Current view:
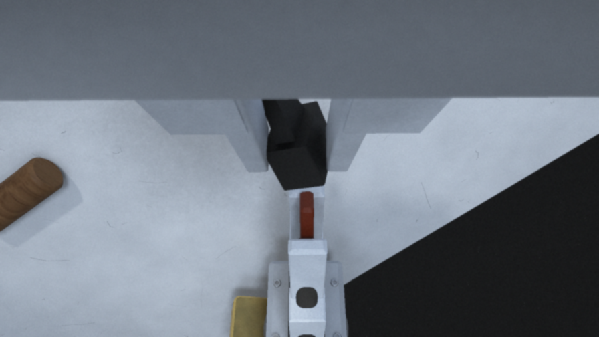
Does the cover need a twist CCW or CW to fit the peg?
It needs a 12.8° twist CCW.

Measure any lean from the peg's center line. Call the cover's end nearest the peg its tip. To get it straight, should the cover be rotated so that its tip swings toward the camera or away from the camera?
Toward the camera

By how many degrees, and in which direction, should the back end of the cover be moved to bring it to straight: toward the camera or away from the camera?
6.2°, away from the camera

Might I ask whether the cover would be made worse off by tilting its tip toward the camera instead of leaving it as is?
No

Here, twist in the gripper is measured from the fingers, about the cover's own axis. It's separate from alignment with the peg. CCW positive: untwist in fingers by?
+11.7°

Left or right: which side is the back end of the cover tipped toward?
Left

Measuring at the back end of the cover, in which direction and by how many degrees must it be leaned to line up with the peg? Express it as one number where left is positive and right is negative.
-20.5°

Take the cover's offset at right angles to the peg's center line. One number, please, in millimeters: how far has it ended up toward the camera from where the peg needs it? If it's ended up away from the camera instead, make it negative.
+20.8 mm

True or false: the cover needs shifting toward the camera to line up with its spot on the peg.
False

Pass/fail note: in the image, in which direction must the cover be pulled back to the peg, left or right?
Left

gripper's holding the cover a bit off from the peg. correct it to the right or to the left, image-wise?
to the left
